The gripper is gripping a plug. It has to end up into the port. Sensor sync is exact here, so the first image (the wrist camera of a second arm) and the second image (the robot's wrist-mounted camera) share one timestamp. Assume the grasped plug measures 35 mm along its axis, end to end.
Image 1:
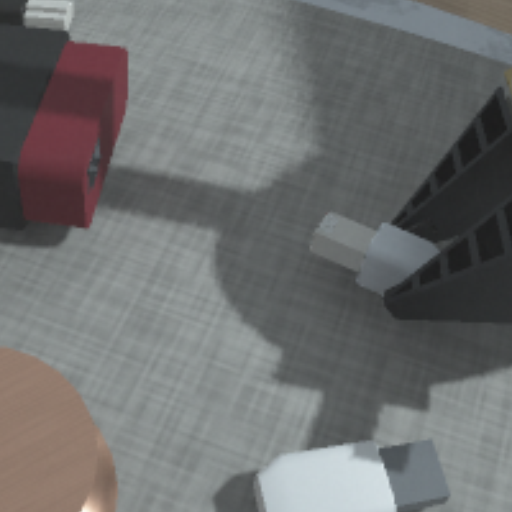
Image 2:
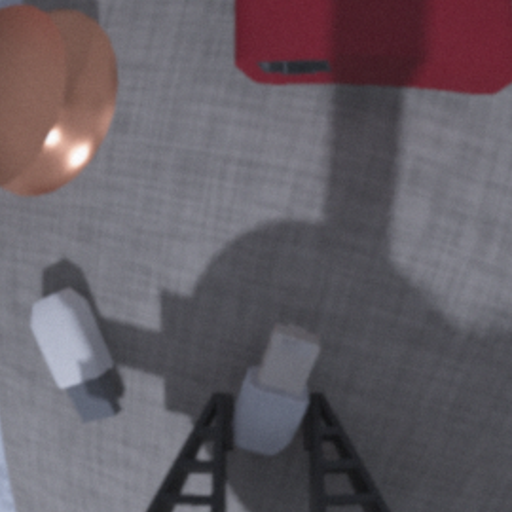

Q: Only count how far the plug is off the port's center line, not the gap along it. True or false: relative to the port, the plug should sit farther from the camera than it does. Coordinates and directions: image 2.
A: False
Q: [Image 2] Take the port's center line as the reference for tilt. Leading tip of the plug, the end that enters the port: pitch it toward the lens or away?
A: Away
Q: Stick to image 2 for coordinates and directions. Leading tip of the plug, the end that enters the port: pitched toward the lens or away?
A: Toward the lens
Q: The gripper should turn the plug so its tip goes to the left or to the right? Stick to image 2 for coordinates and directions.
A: So the tip goes to the left.
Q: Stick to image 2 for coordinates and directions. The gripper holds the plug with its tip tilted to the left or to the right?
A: The tip is tilted to the right.
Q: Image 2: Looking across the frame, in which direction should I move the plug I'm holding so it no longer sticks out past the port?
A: To the left.
